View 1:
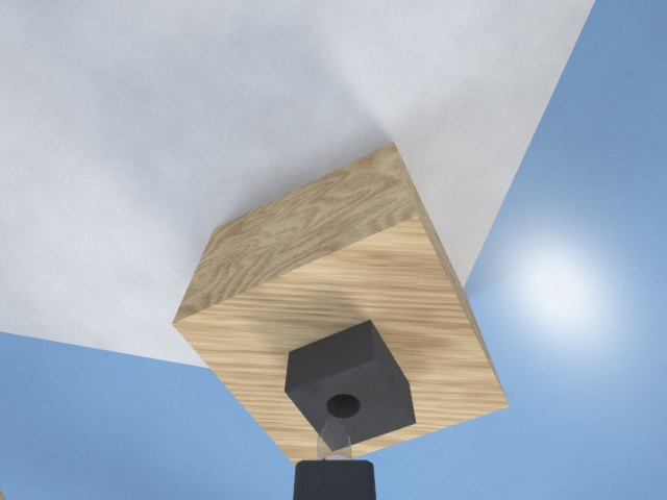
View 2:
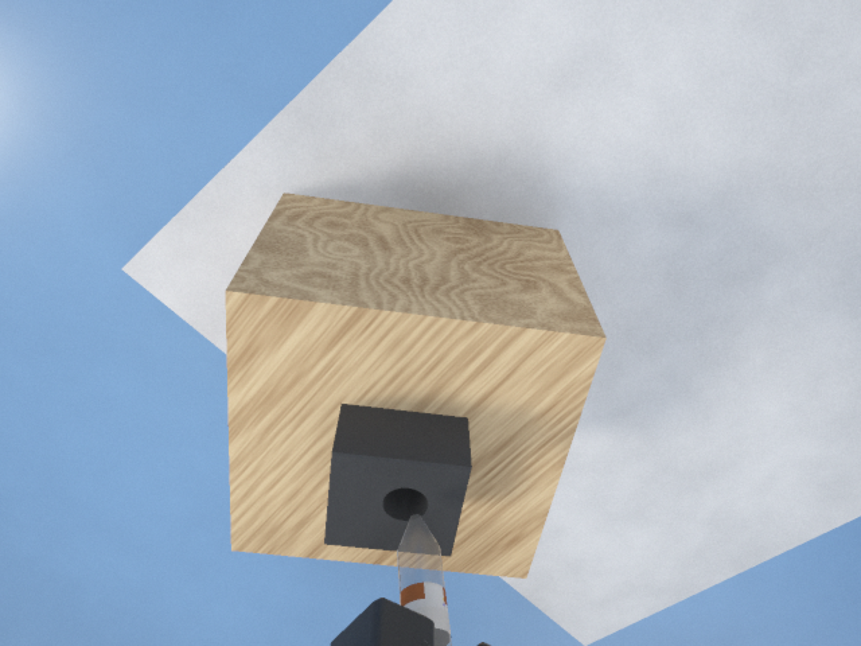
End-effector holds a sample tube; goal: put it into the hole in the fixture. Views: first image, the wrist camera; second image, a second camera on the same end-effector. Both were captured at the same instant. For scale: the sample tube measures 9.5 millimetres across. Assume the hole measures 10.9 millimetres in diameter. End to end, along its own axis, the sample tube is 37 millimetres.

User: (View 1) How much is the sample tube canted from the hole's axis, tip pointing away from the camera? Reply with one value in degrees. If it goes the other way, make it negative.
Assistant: 9
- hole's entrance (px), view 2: (405, 504)
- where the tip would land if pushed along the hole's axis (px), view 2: (416, 497)
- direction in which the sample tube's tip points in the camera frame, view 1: [-0.05, -0.37, 0.93]
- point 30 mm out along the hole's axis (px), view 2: (399, 619)
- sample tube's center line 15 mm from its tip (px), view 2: (421, 578)
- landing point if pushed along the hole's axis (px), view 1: (332, 404)
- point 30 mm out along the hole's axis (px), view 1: (345, 495)
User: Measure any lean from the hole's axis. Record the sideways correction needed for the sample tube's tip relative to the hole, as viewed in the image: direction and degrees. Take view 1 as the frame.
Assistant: Right, 3°
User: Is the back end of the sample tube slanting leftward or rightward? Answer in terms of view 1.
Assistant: It slants rightward.
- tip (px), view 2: (415, 517)
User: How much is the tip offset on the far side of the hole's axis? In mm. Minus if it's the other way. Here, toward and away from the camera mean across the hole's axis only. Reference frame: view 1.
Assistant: -1
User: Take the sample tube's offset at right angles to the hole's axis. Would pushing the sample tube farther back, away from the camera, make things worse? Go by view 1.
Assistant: No
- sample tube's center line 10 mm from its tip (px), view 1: (333, 444)
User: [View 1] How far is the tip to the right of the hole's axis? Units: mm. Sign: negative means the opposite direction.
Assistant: -3
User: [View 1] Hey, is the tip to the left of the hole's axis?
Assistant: yes
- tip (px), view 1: (332, 420)
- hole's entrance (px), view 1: (343, 406)
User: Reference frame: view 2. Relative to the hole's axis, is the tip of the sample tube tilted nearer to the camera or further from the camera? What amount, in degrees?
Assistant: 7° nearer
